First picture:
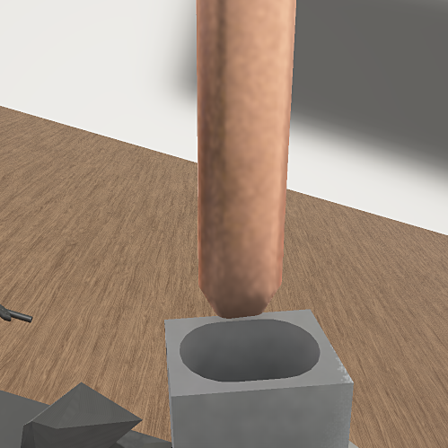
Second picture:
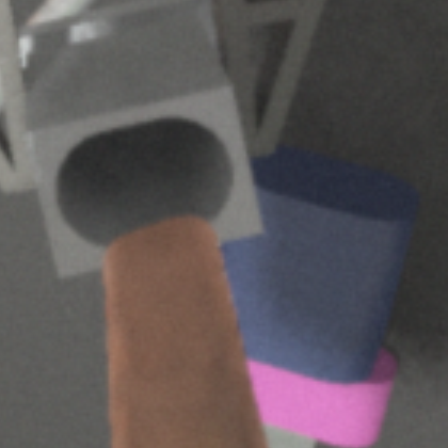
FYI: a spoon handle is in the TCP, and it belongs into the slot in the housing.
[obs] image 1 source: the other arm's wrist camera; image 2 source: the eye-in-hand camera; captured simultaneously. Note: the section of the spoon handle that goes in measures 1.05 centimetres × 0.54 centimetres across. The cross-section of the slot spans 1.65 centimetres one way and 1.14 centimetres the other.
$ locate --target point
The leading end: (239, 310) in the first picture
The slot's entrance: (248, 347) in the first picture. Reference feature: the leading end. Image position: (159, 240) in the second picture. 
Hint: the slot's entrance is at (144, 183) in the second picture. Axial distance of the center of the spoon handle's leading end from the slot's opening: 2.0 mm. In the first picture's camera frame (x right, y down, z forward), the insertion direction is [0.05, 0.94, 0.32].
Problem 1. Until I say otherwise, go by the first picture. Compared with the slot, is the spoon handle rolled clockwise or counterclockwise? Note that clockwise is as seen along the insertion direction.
counterclockwise
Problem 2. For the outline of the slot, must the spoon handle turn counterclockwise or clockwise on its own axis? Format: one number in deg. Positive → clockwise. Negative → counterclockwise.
6
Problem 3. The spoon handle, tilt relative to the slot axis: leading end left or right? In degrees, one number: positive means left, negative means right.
1
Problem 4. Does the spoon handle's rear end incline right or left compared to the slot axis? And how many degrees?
1° right
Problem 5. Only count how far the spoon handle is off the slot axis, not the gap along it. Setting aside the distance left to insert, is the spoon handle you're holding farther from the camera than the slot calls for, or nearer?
Farther
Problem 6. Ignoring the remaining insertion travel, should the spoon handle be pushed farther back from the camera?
No.
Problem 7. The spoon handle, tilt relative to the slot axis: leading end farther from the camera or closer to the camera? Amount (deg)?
0°
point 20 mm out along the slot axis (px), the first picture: (249, 189)
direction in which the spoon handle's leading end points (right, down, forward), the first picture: [0.03, 0.95, 0.32]
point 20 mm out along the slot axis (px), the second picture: (158, 249)
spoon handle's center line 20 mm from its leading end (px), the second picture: (169, 316)
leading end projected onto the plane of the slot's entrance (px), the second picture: (157, 233)
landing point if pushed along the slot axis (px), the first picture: (239, 323)
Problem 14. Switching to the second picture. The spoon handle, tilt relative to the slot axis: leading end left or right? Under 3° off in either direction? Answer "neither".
neither
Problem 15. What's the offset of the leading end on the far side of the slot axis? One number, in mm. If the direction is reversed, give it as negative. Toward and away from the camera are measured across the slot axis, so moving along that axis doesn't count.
5.0
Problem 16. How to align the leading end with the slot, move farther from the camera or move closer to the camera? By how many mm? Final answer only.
5.0 mm closer
